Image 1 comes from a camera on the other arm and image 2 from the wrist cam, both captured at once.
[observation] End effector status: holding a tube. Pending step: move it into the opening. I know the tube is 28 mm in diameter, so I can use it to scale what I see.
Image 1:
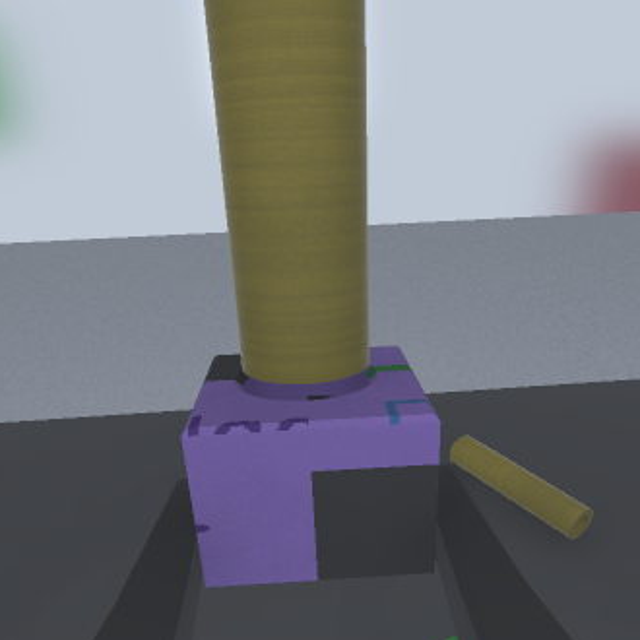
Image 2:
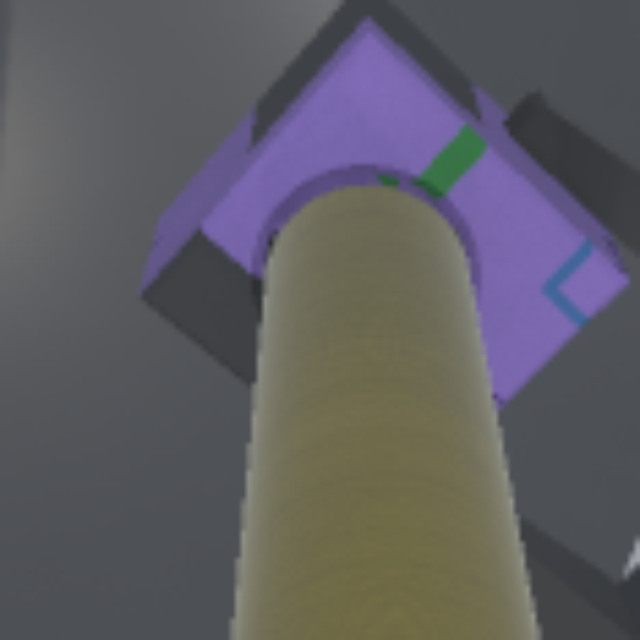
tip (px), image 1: [305, 363]
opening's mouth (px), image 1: [306, 375]
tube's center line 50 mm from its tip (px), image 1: [290, 100]
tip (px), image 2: [368, 287]
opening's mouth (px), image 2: [366, 279]
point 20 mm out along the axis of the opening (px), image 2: [368, 334]
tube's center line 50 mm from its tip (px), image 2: [375, 441]
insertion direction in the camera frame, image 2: [-0.05, -0.55, 0.83]
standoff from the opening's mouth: 2.8 mm
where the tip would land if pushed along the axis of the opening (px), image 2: [367, 279]
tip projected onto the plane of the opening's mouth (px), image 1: [306, 375]
